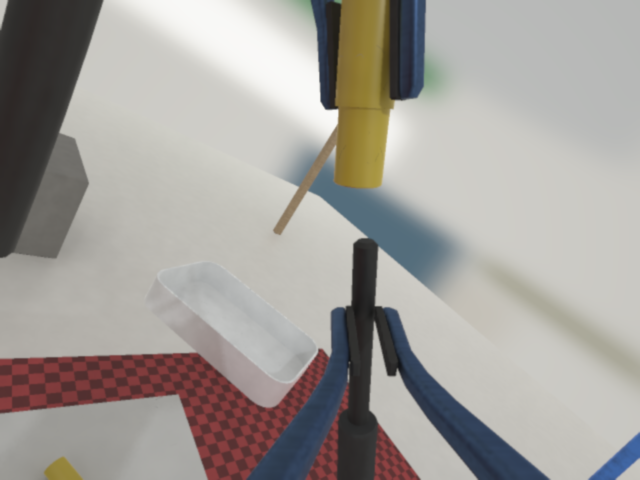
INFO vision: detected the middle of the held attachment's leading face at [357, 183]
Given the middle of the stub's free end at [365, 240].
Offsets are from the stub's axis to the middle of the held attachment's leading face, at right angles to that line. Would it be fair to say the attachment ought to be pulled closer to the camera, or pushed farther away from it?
pulled

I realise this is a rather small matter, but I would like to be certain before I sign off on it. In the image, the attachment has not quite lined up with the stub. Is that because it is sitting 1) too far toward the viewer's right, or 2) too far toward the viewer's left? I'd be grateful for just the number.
2

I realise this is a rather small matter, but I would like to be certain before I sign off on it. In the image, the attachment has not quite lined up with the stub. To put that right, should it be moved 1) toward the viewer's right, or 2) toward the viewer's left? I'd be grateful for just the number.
1

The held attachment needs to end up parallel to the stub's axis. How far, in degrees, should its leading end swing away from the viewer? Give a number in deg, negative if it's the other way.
-2

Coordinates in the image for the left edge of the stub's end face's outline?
[357, 240]

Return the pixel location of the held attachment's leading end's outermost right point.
[381, 185]

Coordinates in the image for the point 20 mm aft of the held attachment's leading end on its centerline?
[365, 97]

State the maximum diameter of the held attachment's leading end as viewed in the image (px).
48

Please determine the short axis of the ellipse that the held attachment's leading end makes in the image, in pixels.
9

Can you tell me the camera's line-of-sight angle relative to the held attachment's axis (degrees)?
79

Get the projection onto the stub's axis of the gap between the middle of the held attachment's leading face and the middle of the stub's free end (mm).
14

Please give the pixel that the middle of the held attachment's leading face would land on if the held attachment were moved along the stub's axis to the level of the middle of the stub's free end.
[355, 238]

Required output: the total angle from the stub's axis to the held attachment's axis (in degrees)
4
